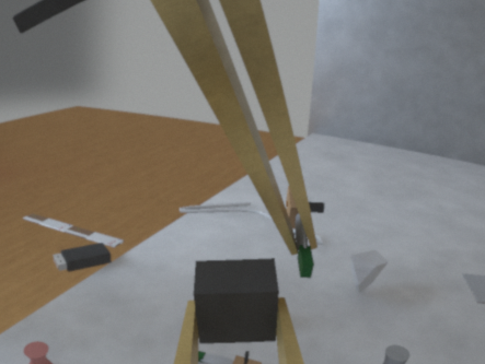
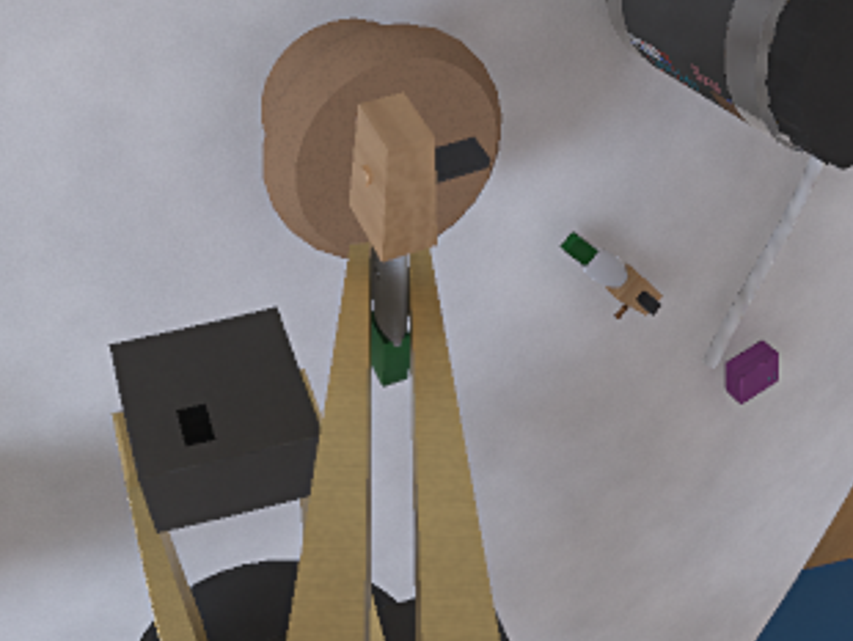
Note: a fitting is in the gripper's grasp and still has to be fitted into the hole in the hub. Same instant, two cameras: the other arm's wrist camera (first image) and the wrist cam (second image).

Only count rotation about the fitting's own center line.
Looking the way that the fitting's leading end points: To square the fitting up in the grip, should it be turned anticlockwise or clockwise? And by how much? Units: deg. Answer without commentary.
Clockwise, 23°
